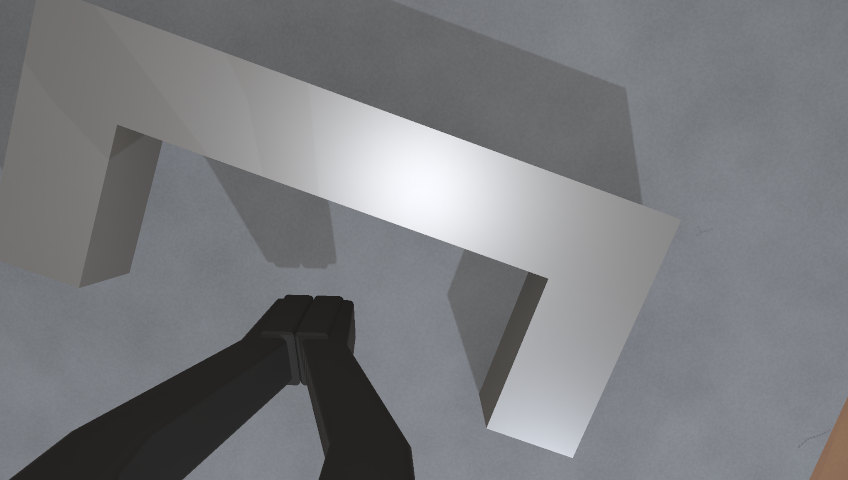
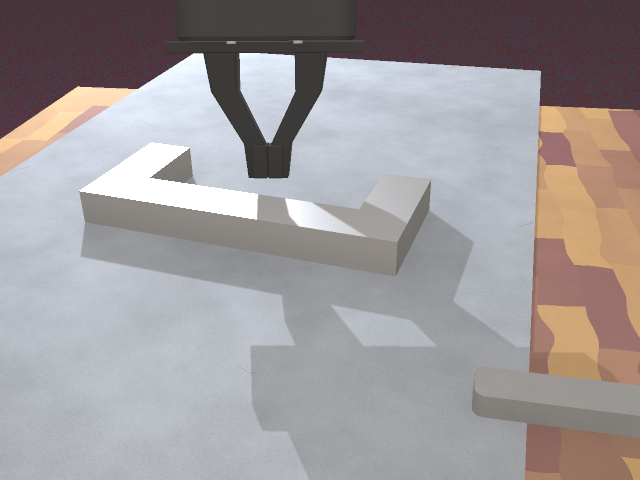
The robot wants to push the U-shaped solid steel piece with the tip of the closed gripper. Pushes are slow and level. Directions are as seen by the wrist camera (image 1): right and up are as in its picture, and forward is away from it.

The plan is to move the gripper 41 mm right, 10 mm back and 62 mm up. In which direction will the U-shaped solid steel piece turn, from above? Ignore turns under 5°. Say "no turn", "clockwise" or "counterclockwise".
counterclockwise
